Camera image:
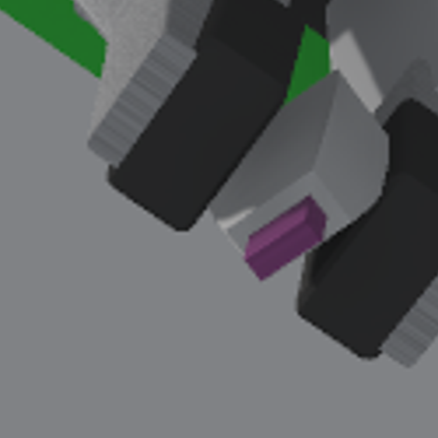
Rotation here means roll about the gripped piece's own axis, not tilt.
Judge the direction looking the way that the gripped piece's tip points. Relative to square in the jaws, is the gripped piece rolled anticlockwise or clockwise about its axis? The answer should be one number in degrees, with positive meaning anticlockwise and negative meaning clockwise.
18
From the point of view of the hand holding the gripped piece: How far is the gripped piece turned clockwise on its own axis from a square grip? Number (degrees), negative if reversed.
-18
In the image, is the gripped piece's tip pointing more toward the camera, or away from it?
Toward
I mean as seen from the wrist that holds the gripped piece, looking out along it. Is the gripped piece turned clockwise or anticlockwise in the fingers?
Anticlockwise
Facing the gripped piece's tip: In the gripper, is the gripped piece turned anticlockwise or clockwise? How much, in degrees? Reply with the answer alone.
Clockwise, 18 deg
